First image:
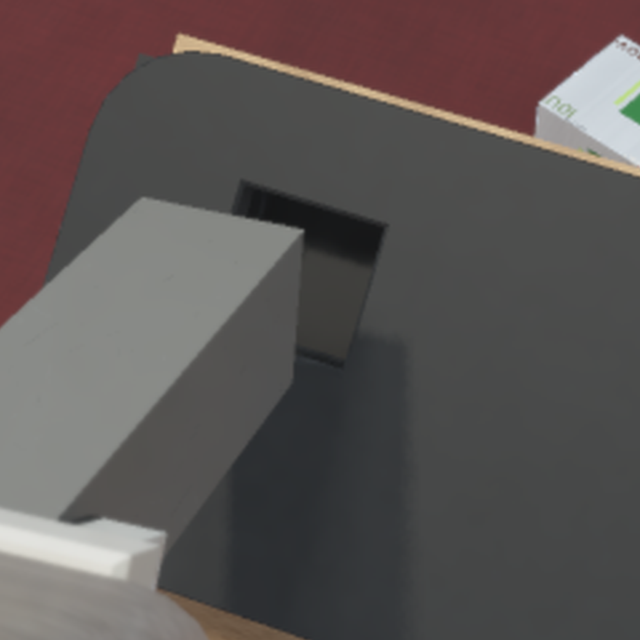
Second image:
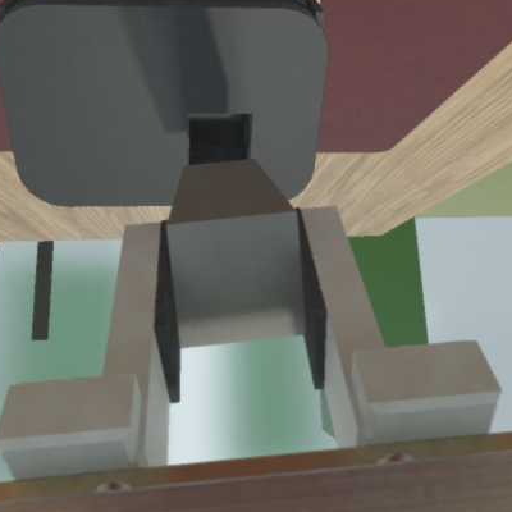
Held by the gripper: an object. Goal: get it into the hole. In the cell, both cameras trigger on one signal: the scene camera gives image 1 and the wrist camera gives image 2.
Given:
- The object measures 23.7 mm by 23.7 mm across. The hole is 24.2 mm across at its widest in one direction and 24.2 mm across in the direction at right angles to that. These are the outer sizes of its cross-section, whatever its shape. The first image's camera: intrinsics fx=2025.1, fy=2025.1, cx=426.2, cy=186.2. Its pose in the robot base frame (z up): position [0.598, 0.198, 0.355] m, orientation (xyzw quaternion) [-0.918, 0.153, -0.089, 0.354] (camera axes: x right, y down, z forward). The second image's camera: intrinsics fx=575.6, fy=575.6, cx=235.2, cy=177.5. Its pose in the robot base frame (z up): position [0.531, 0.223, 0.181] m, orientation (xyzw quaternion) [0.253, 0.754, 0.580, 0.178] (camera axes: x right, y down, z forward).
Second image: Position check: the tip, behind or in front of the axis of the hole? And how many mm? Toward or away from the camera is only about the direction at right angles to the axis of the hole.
In front, 2 mm
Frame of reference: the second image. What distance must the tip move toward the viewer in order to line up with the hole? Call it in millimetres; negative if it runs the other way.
-2
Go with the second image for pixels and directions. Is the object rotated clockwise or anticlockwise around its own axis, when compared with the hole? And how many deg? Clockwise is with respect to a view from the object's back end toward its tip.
Anticlockwise, 6°
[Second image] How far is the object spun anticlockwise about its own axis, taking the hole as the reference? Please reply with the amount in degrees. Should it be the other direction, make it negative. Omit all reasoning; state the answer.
6
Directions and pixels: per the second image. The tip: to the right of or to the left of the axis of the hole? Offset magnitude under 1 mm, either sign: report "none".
none
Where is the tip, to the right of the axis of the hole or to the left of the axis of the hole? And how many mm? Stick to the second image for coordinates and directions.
0 mm
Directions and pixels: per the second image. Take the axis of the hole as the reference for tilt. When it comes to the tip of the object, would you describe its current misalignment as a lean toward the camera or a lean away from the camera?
Away
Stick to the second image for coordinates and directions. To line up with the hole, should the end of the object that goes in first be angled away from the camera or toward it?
toward
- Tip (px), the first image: (217, 290)
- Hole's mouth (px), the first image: (291, 278)
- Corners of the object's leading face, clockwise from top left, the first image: (141, 197), (303, 229), (292, 382), (136, 348)
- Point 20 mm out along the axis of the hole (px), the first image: (258, 277)
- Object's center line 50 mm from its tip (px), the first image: (64, 462)
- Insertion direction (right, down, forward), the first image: [0.18, 0.05, 0.98]
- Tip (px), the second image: (222, 197)
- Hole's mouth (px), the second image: (219, 142)
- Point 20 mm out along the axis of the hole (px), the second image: (221, 168)
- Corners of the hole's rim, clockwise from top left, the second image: (188, 114), (250, 114), (248, 167), (189, 168)
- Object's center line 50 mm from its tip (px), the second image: (229, 231)
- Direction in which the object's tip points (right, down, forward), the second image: [-0.05, -0.14, 0.99]
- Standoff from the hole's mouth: 41 mm
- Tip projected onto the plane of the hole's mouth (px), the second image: (218, 137)
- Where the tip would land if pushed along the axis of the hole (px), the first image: (290, 290)
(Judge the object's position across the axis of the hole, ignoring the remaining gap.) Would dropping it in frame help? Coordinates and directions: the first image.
No
